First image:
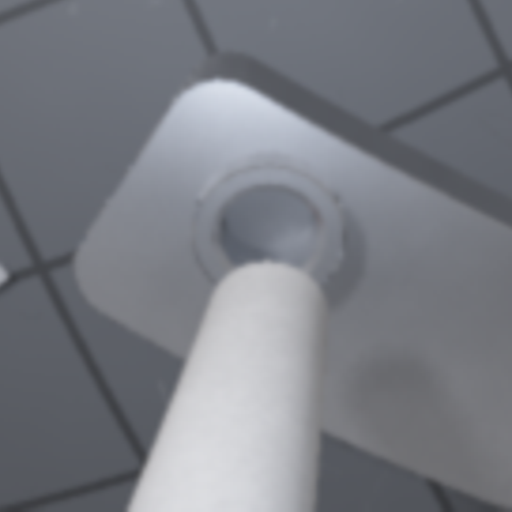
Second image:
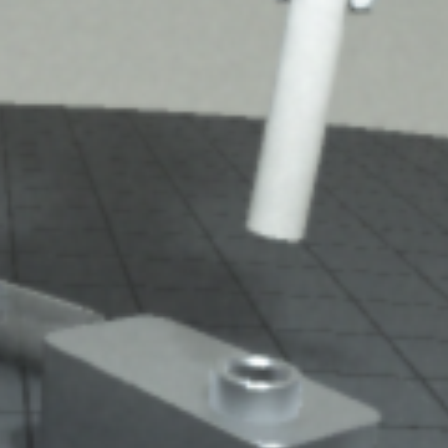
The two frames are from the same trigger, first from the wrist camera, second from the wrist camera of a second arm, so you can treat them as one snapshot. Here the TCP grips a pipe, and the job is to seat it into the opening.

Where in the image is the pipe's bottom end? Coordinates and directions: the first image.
[268, 314]

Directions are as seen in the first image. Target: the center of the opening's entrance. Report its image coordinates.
[268, 236]

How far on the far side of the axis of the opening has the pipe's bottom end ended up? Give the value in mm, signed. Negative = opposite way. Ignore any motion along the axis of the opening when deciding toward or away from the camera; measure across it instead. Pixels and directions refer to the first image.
0.2

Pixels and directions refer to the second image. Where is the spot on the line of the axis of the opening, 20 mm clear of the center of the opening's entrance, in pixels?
[268, 281]

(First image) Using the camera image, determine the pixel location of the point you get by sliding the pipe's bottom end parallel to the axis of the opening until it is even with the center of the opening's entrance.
[268, 238]

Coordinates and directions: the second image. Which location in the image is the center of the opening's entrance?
[258, 369]

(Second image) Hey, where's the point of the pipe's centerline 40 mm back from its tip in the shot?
[311, 45]

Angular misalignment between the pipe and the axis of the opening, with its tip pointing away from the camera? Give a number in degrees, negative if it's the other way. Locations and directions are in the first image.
-2

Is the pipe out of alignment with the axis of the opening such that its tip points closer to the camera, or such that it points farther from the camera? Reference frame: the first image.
Closer

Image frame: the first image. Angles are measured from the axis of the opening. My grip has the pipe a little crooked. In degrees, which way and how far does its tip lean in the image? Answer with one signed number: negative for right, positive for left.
-4°

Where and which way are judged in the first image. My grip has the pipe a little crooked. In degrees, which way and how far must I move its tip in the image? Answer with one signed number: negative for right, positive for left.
4°

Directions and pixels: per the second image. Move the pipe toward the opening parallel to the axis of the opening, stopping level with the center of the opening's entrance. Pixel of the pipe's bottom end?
[258, 369]

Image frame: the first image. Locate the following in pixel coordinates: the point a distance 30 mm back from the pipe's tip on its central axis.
[238, 449]

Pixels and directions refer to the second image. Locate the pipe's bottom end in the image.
[274, 231]

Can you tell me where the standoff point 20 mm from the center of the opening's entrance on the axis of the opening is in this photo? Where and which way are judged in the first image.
[269, 281]
